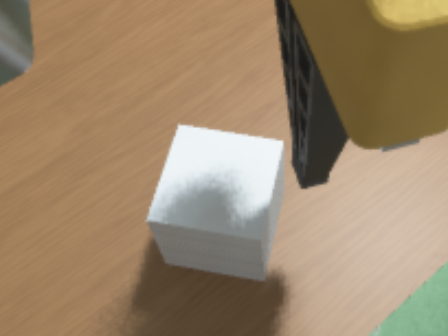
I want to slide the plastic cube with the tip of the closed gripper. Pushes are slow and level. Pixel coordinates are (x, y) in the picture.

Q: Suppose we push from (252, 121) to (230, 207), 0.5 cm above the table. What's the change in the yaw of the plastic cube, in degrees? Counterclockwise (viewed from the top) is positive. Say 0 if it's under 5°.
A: 0
